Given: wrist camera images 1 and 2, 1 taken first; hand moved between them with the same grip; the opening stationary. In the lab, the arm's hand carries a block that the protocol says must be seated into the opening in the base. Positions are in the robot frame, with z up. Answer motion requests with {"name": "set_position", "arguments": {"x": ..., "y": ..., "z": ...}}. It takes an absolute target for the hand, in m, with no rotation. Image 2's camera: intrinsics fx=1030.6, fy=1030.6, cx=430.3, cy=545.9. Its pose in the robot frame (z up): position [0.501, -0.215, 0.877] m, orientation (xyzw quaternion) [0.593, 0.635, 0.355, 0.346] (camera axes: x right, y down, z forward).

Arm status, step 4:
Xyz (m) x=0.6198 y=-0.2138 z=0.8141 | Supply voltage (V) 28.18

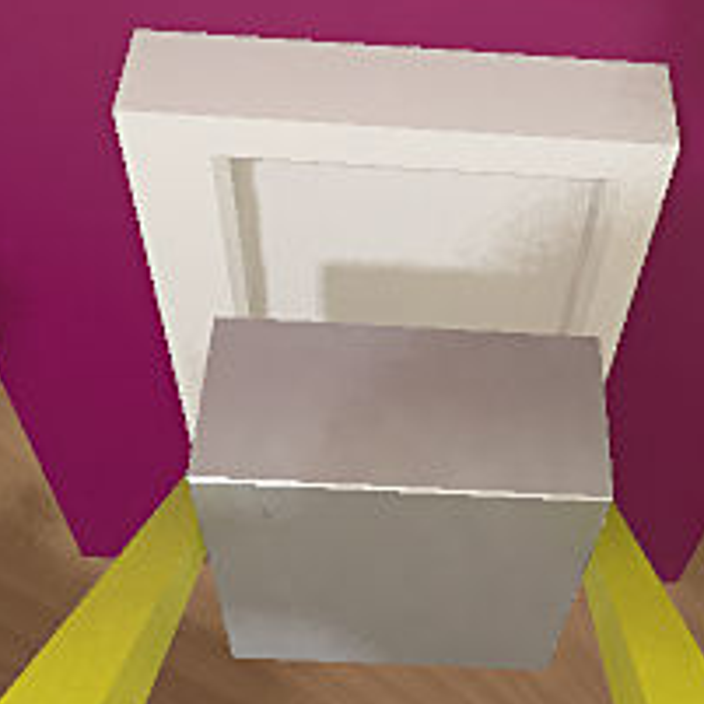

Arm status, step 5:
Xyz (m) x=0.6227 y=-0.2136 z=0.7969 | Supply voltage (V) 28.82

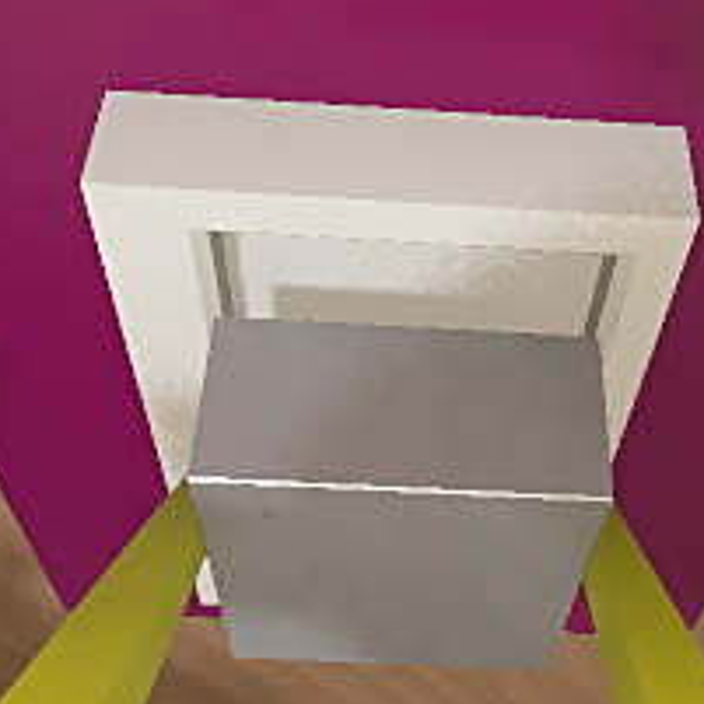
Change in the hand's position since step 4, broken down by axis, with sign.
x=0.0029 y=0.0002 z=-0.0172
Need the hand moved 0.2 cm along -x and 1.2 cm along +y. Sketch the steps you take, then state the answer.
Now at x=0.6227 y=-0.2136 z=0.7969
Move by x=-0.0020 y=0.0120 z=0.0000
x: 0.6227 - 0.0020 = 0.6207
y: -0.2136 + 0.0120 = -0.2016
z: 0.7969 + 0.0000 = 0.7969
Answer: {"name": "set_position", "arguments": {"x": 0.6207, "y": -0.2016, "z": 0.7969}}
